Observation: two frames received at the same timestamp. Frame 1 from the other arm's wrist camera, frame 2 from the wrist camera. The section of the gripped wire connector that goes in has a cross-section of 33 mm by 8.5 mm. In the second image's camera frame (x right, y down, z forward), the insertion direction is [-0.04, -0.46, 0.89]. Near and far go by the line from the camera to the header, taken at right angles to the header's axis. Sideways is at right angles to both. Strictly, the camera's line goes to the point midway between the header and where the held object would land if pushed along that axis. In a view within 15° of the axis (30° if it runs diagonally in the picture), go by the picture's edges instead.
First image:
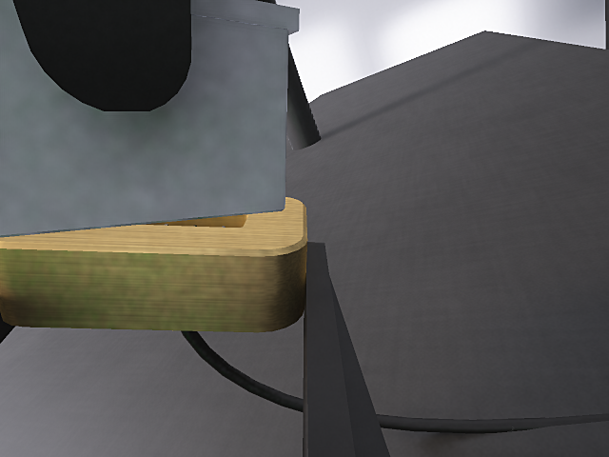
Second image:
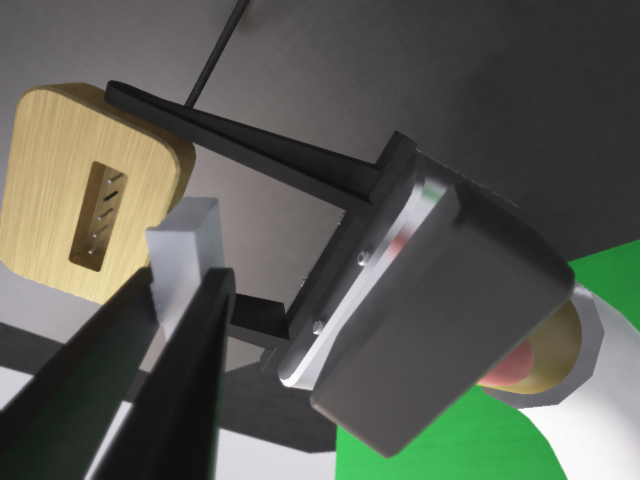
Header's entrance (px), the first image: (165, 218)
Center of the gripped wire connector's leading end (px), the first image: (136, 214)
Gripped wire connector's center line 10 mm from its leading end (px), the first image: (124, 120)
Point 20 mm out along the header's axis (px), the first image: (154, 116)
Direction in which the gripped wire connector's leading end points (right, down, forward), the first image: [-0.04, 0.94, 0.34]
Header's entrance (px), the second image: (96, 220)
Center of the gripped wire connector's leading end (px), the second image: (207, 256)
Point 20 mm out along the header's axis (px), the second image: (49, 255)
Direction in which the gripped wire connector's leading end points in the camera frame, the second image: [-0.04, -0.45, 0.89]
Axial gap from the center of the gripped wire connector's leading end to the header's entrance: 10.7 mm
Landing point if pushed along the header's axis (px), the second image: (217, 238)
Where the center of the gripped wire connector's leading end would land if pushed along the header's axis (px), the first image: (148, 297)

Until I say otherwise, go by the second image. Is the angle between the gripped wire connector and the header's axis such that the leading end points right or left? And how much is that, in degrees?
Right, 0.1 deg

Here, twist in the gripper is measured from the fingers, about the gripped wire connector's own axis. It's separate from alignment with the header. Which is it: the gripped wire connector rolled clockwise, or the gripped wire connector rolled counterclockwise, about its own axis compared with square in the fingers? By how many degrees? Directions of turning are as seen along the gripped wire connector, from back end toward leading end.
Clockwise, 1.0 deg

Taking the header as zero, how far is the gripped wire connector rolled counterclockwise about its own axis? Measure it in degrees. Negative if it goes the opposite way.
+25.4

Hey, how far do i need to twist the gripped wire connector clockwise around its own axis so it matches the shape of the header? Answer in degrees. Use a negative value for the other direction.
+25.4

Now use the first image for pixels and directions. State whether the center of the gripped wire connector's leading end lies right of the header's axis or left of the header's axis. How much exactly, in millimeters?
Left, 3.7 mm

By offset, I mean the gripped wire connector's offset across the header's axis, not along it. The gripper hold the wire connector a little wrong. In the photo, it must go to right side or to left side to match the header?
Right side

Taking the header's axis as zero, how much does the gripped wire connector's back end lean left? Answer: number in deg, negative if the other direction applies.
-0.1

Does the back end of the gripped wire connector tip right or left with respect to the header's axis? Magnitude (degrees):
Right, 0.1 deg
